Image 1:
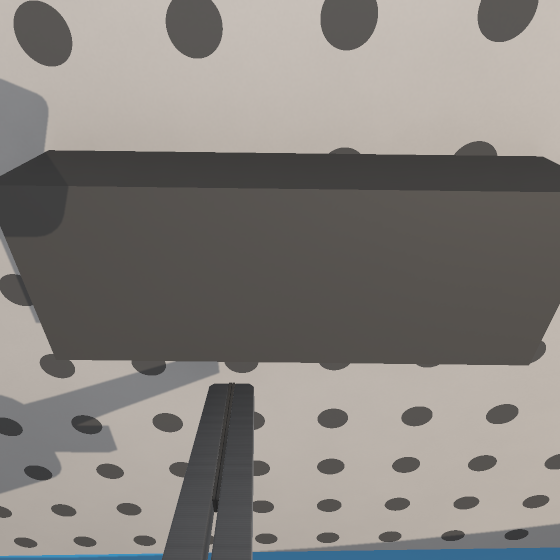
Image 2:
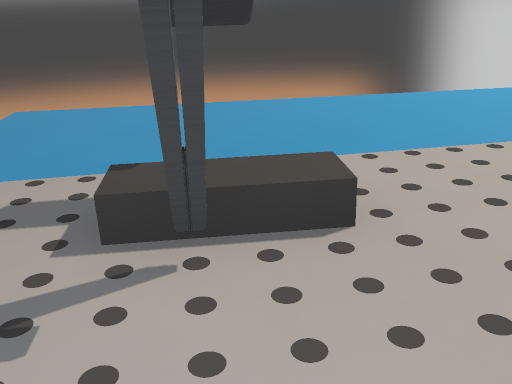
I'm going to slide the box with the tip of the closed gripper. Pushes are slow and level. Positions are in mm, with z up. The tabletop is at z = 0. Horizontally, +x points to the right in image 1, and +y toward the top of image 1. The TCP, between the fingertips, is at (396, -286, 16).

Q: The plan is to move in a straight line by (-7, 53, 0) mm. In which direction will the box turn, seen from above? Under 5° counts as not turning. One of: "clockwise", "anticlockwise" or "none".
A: clockwise

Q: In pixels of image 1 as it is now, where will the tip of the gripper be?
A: (194, 249)
